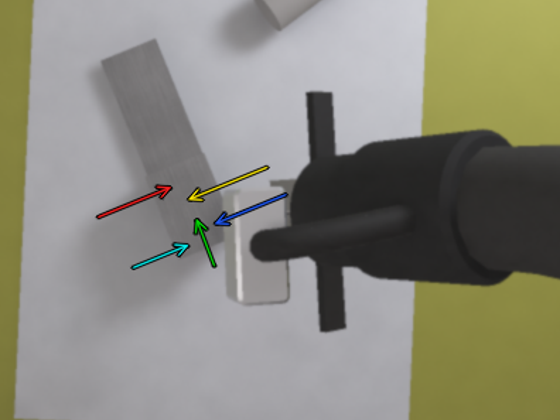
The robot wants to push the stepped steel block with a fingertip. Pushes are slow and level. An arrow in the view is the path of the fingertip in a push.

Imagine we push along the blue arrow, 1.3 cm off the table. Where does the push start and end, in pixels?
From (285, 194) to (216, 223)

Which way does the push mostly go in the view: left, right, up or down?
left

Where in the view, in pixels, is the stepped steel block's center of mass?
(182, 182)

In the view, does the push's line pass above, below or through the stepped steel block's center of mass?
Below it

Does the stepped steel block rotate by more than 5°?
Yes.
